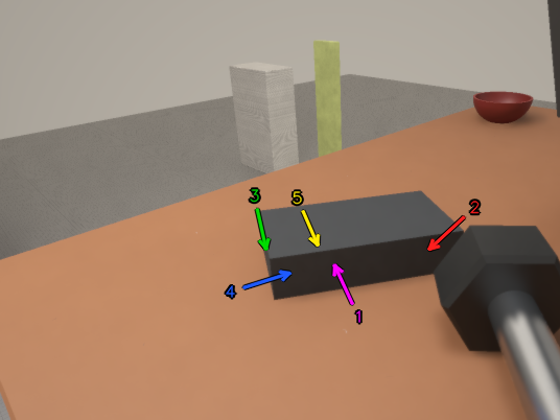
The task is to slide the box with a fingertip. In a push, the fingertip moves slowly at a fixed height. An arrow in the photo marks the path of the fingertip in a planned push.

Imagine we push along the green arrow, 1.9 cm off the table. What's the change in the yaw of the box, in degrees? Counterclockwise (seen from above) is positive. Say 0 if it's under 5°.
23
